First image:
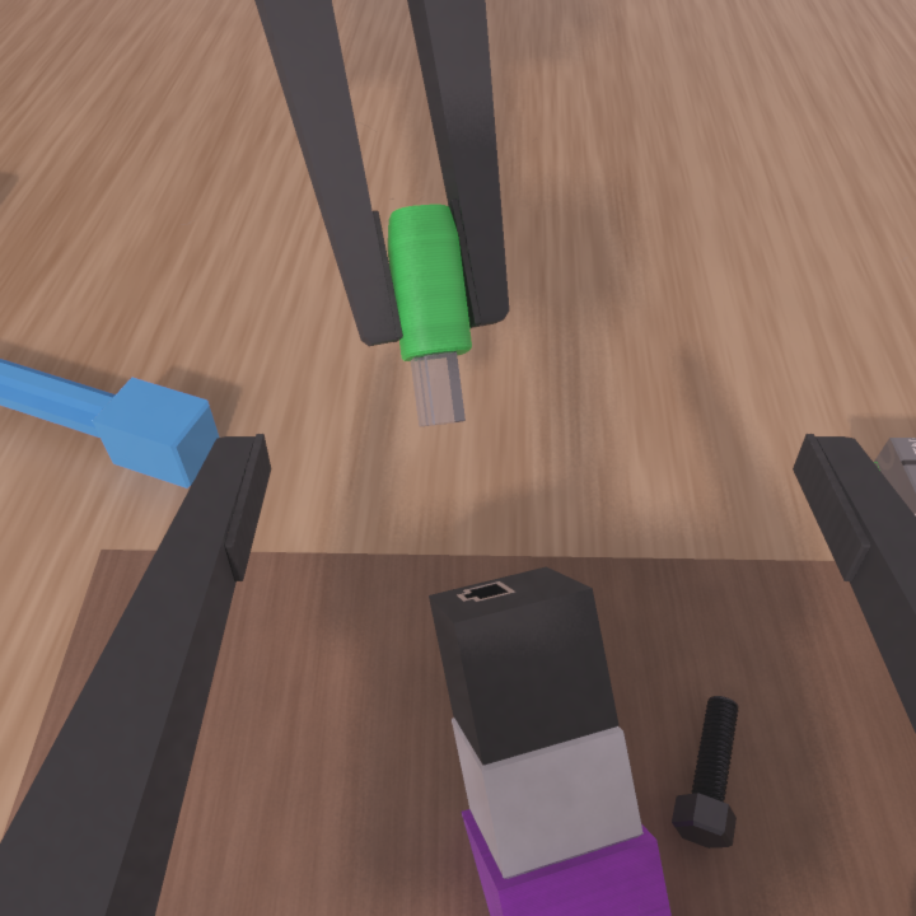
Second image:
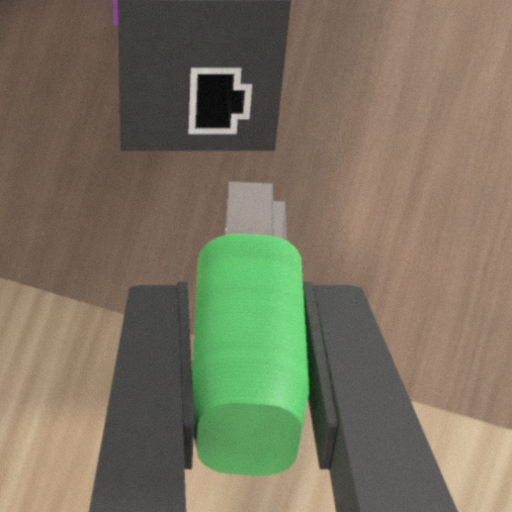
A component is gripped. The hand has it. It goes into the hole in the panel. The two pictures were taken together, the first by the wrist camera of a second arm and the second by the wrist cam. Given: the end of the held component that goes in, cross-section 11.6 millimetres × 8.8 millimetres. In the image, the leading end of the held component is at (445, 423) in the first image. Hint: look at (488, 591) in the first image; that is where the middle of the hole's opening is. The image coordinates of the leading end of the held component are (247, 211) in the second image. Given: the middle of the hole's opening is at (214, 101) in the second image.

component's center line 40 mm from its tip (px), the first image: (421, 240)
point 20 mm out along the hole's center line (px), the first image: (471, 505)
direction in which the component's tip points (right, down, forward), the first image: [0.13, 0.99, 0.04]
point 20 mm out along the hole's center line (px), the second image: (220, 164)
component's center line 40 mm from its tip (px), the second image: (248, 406)
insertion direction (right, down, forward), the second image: [0.00, -0.69, 0.72]
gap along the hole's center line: 39.4 mm
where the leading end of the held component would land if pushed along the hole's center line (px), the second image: (232, 78)
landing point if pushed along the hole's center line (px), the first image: (480, 598)
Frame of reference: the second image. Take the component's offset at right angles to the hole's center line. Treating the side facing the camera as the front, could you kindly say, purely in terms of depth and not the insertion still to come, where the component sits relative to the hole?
In front of it
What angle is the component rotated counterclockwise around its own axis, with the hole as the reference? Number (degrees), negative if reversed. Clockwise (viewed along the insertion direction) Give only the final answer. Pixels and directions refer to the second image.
0
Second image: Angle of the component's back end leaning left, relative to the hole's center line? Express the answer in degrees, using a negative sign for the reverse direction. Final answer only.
4
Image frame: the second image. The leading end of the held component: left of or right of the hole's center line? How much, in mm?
right, 3.7 mm
